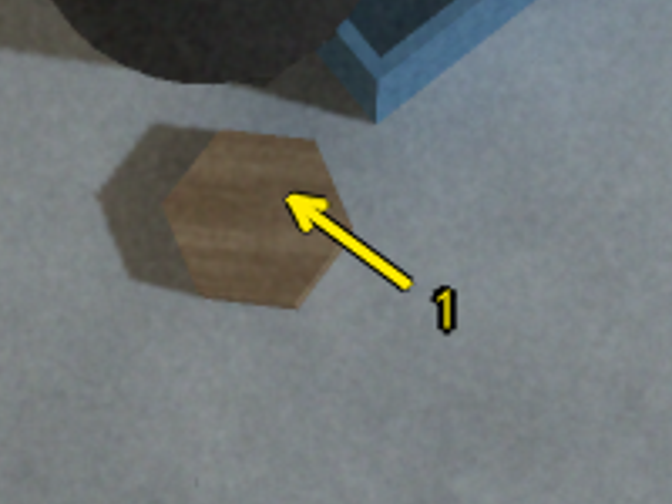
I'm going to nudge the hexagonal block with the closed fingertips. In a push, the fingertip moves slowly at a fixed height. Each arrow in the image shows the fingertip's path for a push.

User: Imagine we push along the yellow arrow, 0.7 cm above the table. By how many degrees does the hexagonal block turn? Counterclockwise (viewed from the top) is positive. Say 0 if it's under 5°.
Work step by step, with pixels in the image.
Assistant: The push goes from (405, 283) to (293, 199).
In the image, it goes mostly left.
The center of mass is at (259, 220).
The push's line passes above the center of mass.
Pushing left, above the center of mass, turns it counterclockwise.
Answer: 32
